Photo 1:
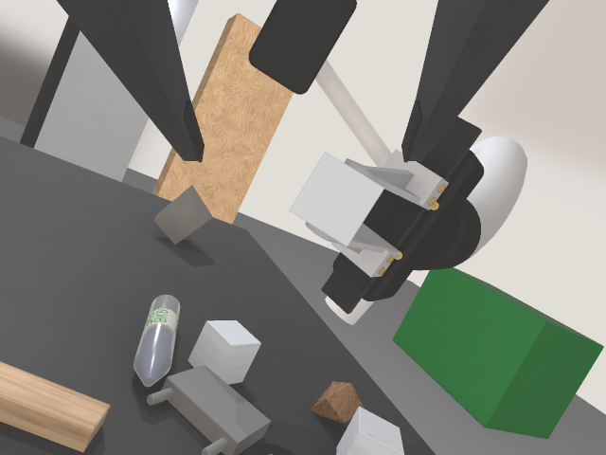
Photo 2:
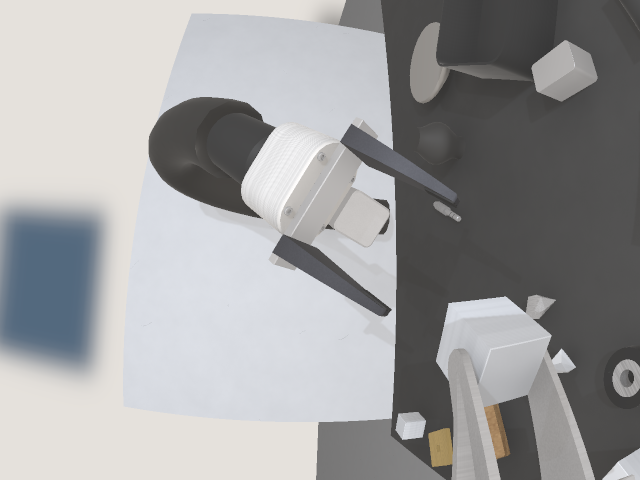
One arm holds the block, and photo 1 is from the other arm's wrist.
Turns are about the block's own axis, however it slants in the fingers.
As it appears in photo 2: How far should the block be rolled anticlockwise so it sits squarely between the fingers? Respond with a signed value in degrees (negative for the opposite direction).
1

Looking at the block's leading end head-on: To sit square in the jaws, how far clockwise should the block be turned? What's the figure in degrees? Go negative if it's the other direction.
1

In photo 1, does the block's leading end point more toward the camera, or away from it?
Toward
